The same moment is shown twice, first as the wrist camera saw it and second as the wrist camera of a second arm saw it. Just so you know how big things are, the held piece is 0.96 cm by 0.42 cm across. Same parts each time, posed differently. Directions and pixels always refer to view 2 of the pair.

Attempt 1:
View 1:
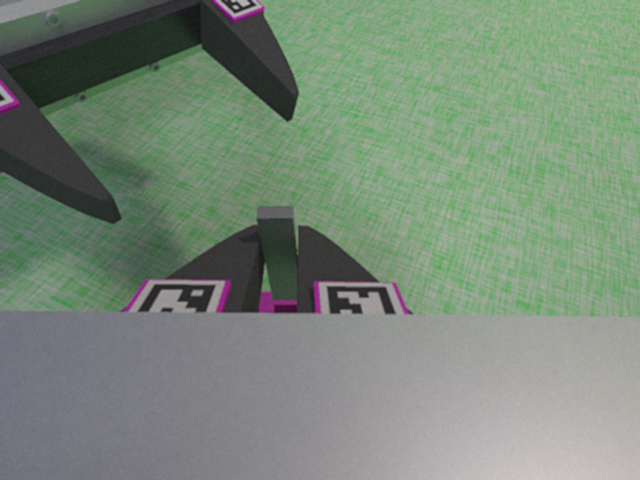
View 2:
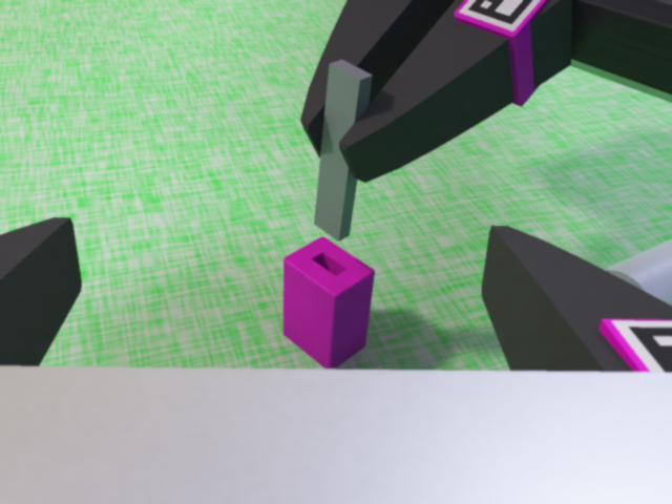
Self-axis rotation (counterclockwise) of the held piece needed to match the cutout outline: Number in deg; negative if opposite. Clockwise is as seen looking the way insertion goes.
0.0
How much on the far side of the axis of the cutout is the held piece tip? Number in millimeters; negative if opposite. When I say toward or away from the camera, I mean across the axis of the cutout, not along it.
0.1
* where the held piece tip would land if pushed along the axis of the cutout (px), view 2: x=329, y=263

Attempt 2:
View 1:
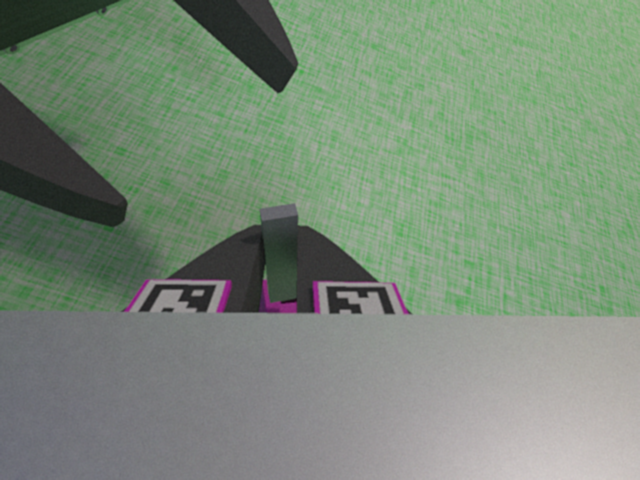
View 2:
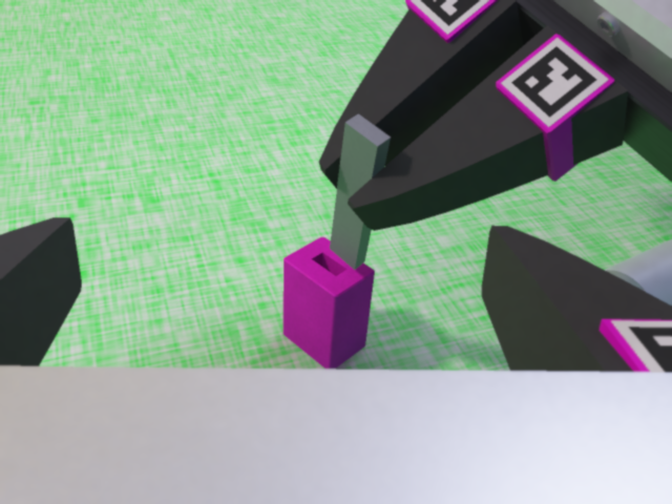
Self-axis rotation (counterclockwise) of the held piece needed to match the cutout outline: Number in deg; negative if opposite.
-0.9
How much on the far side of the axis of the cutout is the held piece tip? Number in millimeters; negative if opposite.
-2.9
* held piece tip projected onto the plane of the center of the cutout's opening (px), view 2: x=345, y=272

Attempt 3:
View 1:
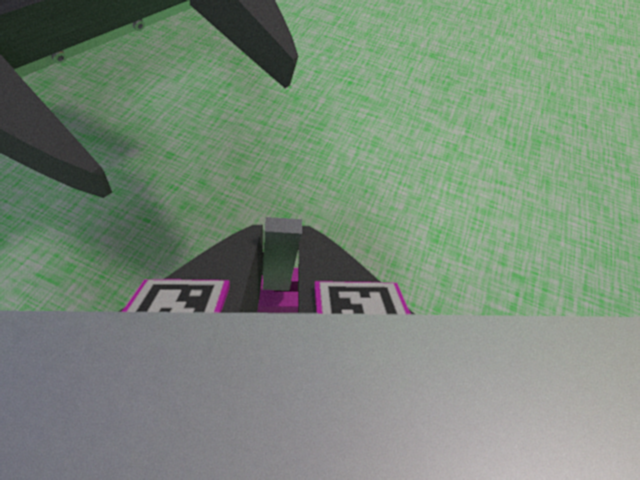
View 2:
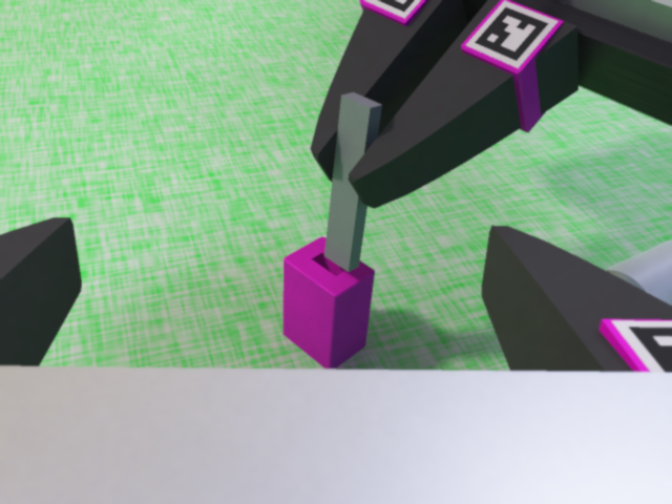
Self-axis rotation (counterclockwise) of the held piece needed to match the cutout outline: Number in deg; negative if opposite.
1.7
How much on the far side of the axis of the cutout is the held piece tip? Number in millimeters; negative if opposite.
-2.1
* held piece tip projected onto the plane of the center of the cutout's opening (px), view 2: x=340, y=269

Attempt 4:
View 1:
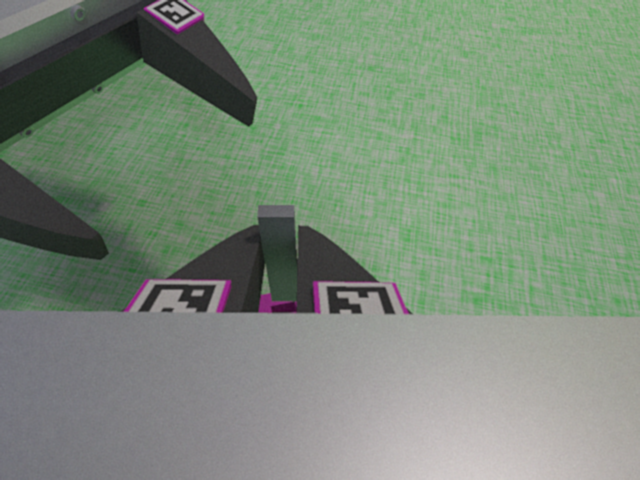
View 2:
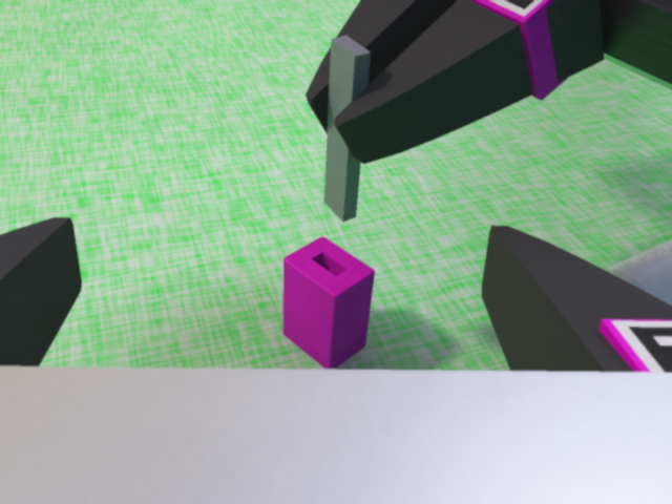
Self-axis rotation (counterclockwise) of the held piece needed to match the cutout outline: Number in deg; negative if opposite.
12.8
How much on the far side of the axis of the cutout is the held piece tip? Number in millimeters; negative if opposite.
2.3
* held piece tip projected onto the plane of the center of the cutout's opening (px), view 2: x=336, y=259

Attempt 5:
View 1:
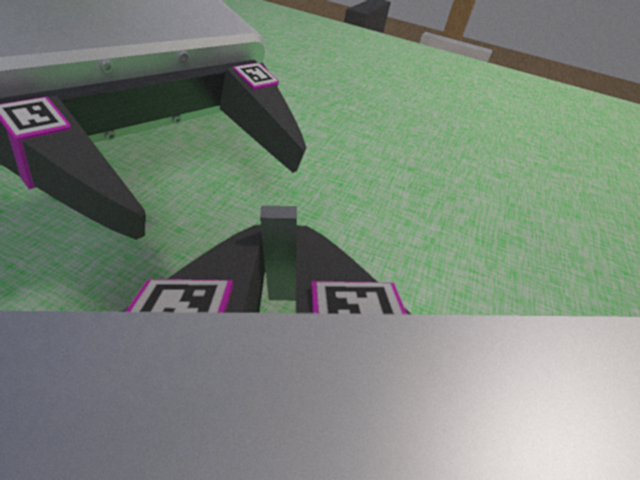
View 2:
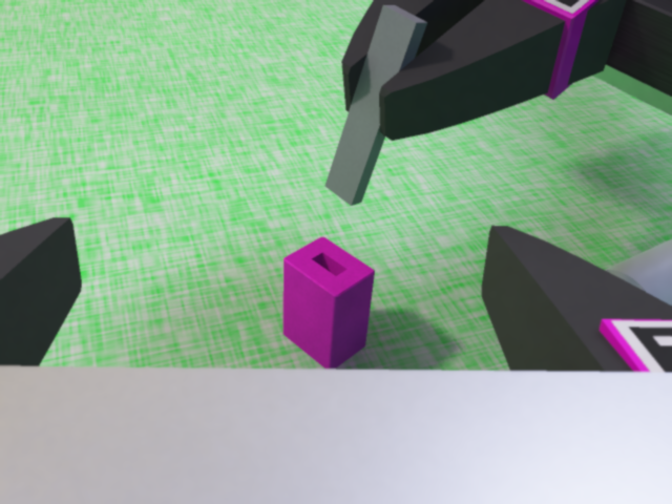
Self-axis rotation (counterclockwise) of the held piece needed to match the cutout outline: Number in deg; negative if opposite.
0.0
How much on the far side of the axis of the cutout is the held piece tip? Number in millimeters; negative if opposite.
-2.9
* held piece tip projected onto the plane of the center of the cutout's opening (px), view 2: x=336, y=271
